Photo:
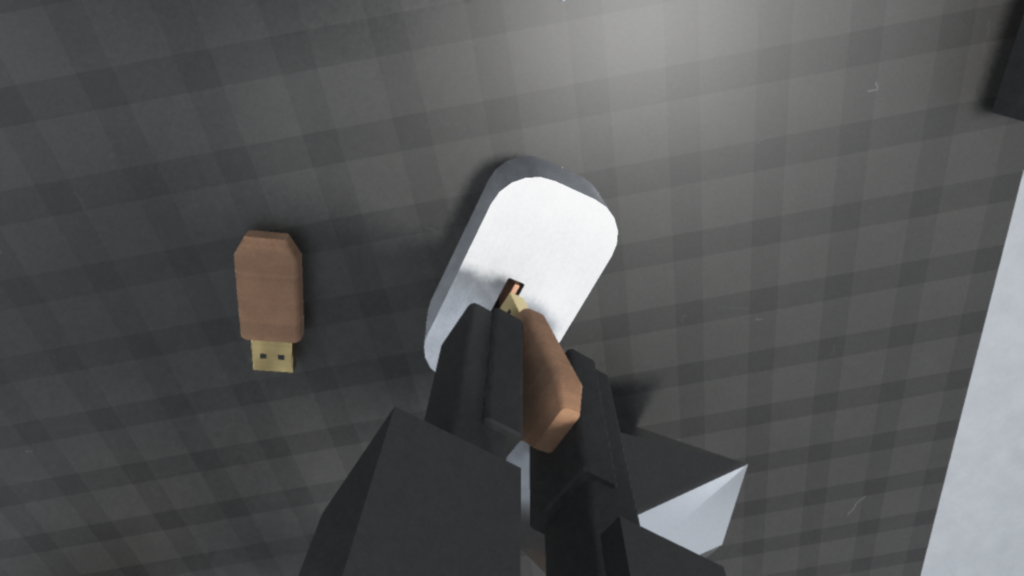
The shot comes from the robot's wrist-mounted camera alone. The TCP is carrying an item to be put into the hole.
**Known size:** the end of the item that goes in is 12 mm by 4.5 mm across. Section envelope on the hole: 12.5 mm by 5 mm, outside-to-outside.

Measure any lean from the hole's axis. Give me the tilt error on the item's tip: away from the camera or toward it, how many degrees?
Toward the camera, 3°
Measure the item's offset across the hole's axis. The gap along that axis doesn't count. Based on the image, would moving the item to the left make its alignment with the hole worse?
Yes
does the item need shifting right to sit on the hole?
yes
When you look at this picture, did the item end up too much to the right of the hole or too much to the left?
left
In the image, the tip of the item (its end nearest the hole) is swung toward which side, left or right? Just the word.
left
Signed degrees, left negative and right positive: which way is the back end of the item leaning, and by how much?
+9°
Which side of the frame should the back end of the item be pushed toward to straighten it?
Left
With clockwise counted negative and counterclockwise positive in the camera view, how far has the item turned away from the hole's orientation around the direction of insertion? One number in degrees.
-6°
